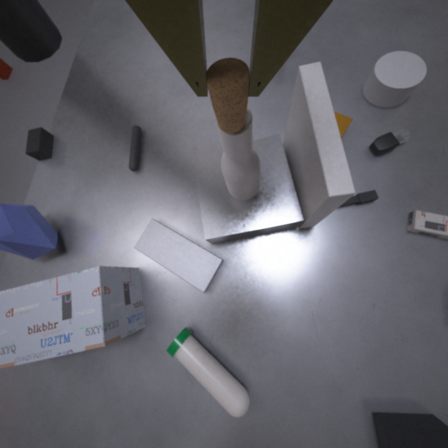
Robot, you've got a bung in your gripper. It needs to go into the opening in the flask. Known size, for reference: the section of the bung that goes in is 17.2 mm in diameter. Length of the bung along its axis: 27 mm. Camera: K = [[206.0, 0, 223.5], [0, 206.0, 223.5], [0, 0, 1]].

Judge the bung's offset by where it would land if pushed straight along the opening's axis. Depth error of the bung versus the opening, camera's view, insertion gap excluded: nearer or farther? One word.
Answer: nearer
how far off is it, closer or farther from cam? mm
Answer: closer, 6 mm
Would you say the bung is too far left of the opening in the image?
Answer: Yes
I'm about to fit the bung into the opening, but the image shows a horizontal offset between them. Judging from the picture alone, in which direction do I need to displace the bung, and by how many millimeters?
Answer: Right, 2 mm.
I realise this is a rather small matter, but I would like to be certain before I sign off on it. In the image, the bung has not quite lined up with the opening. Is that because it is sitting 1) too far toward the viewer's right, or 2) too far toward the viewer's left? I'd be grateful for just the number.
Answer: 2
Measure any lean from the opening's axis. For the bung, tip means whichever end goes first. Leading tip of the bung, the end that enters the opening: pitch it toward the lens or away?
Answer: Away
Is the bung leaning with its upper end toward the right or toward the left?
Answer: Its upper end is leaning toward the right.
